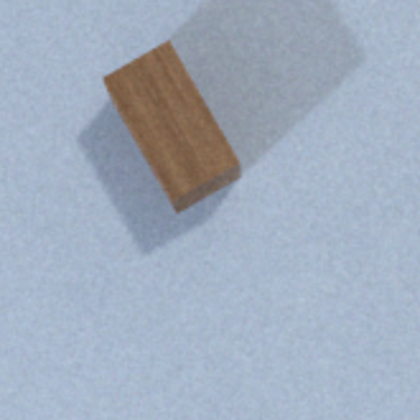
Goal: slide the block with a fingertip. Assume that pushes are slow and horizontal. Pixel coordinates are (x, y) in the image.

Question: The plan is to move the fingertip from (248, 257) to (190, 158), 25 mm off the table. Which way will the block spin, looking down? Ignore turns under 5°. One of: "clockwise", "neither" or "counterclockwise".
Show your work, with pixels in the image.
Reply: In the image, it goes mostly up.
The center of mass is at (173, 129).
The push's line passes through the center of mass.
Pushing up, through the center of mass, slides it with almost no turn.
Answer: neither
